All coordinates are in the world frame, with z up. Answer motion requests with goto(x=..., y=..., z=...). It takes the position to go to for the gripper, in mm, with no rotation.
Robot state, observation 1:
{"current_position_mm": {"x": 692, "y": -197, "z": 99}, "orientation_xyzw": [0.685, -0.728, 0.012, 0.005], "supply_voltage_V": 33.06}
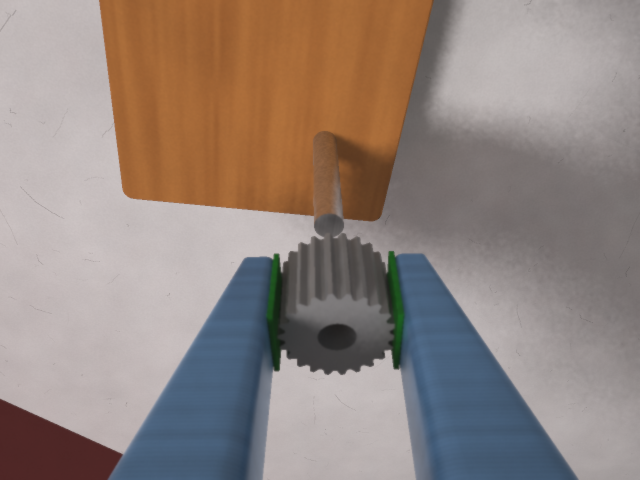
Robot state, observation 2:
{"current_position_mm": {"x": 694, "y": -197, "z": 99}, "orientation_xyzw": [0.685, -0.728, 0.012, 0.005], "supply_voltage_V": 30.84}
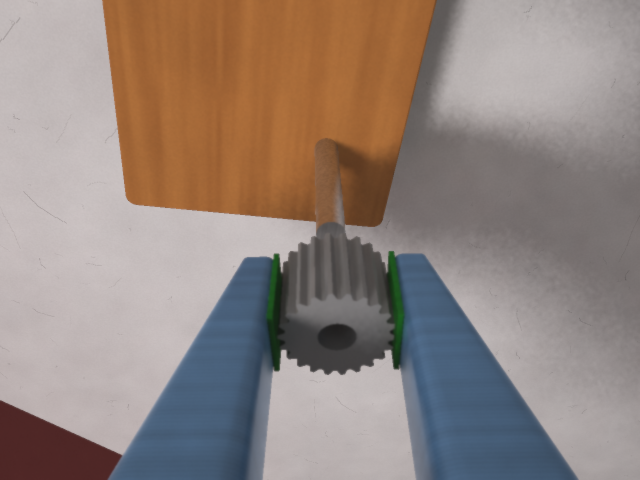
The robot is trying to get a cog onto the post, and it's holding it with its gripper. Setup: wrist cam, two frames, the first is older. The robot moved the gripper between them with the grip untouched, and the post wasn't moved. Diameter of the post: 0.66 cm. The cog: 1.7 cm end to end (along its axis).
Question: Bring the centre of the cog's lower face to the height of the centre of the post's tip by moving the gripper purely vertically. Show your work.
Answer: Now at {"x": 694, "y": -197, "z": 99}
Move by {"x": 0, "y": 0, "z": -14}
x: 694 + 0 = 694
y: -197 + 0 = -197
z: 99 - 14 = 85
So: goto(x=694, y=-197, z=85)

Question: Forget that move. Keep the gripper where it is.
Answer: goto(x=694, y=-197, z=99)

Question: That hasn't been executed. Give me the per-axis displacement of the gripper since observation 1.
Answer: {"x": 2, "y": 0, "z": 0}
